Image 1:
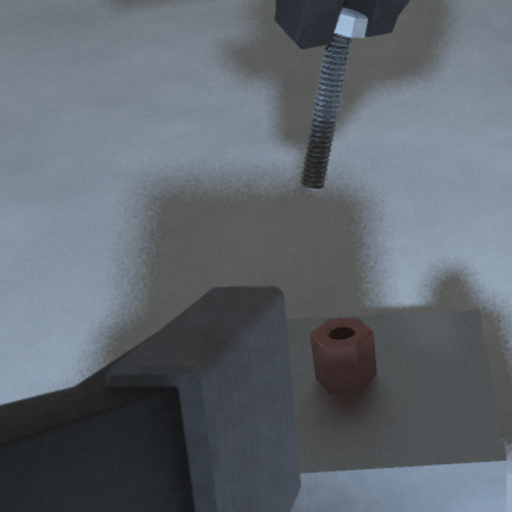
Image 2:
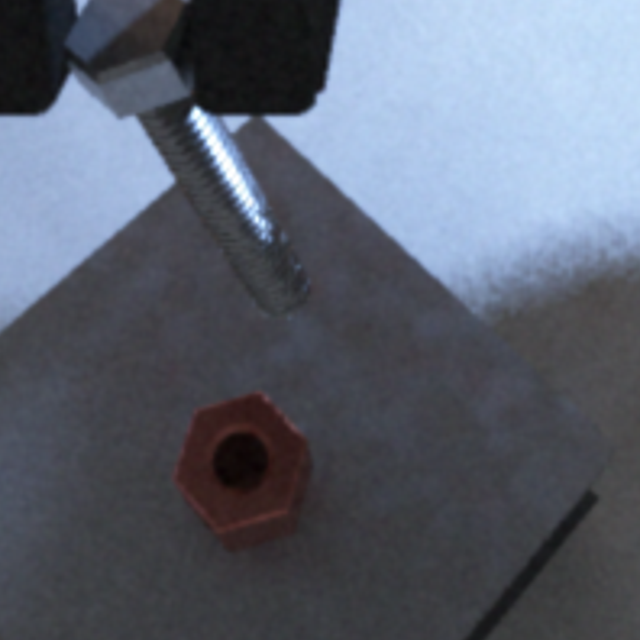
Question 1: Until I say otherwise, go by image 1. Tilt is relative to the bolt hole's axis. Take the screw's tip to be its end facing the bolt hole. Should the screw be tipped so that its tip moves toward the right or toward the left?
Its tip should move toward the right.
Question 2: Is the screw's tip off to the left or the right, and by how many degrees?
The left, 16.0°
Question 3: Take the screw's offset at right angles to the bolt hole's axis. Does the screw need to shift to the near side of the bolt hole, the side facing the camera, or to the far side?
far
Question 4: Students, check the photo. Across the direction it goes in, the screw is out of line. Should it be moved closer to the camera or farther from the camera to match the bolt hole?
Farther
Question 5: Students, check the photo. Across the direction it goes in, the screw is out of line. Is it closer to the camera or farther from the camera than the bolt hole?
Closer
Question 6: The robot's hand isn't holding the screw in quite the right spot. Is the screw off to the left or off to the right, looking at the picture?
It's off to the left.
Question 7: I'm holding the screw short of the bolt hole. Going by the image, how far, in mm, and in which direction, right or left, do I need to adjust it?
2.9 mm, right
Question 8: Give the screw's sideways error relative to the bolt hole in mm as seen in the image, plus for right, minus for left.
-2.9 mm
